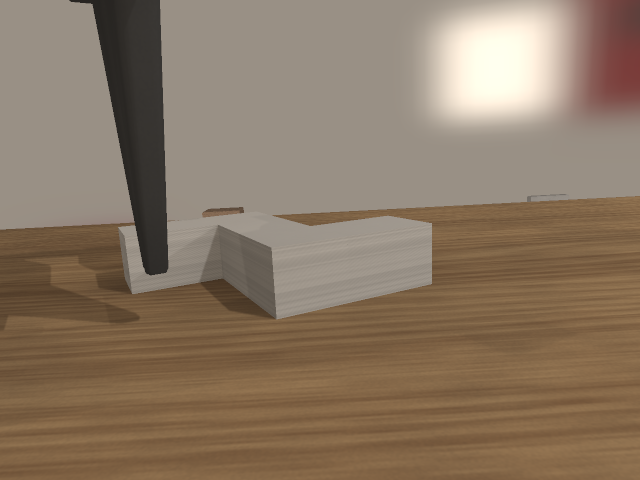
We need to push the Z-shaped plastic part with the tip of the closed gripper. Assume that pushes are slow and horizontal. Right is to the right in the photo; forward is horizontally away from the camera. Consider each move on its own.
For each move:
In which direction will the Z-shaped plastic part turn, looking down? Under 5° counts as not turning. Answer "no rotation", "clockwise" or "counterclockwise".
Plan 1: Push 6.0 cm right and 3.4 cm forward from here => counterclockwise
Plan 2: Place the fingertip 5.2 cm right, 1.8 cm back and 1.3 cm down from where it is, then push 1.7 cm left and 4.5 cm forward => no rotation
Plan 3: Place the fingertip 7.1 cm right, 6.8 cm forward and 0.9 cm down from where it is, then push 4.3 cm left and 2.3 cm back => no rotation
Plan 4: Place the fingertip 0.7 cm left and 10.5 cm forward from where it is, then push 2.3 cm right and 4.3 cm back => no rotation
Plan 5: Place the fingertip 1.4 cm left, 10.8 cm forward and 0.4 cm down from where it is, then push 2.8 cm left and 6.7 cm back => counterclockwise
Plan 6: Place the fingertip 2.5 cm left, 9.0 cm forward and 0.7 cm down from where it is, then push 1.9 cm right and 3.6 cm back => counterclockwise
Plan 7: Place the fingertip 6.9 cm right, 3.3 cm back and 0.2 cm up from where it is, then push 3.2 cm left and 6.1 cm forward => no rotation
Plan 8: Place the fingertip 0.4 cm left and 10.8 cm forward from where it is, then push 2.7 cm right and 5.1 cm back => no rotation
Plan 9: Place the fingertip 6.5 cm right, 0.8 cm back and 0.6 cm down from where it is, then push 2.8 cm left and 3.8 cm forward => no rotation
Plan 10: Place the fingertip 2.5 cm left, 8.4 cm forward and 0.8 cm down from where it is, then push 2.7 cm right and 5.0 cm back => counterclockwise
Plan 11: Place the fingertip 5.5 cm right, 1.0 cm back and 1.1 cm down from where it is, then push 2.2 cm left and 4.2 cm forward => no rotation
